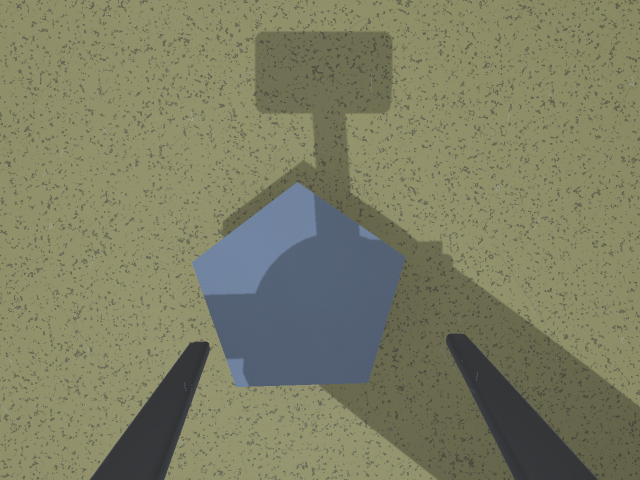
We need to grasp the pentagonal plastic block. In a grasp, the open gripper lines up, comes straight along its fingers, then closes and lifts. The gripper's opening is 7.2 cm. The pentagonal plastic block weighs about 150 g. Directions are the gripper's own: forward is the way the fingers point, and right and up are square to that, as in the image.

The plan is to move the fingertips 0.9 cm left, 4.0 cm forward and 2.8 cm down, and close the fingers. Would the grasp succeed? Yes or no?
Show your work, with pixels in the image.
Open fingertips: (221, 332) and (385, 327)
Their height above the table: 1.3 cm
Way in: clear.
The fingers overlap it by 3.2 cm from their tips.
Width at the pads: 5.5 cm
Once gripped, the pads press on it about 20° from head-on.
Weight: about 150 g
Center of mass: (302, 286)
The pads can hold that.
Answer: Yes

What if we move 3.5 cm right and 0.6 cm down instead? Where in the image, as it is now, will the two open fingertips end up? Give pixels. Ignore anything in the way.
(326, 357) and (554, 350)

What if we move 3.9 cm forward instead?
(234, 278) and (411, 273)
